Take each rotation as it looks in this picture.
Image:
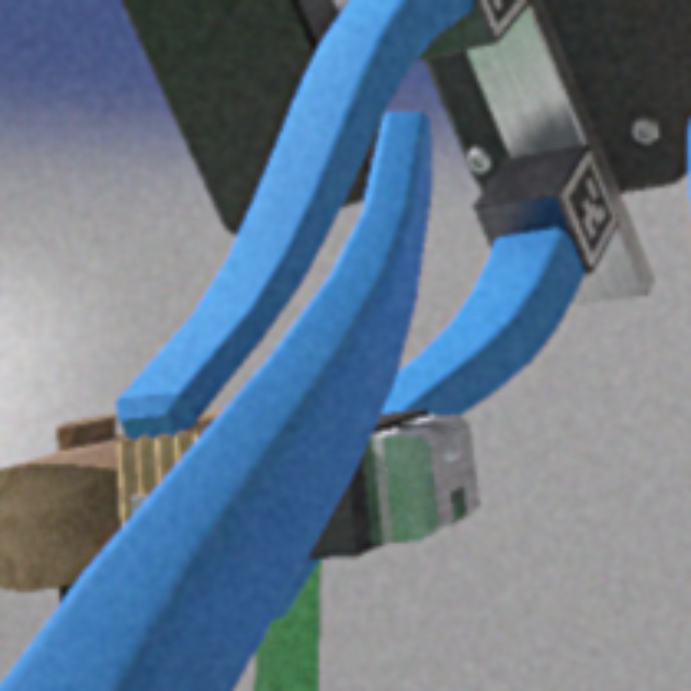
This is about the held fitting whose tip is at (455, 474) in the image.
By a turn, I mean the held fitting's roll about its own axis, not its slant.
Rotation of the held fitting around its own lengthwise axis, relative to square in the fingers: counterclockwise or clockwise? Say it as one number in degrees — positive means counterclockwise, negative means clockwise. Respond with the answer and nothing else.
-29
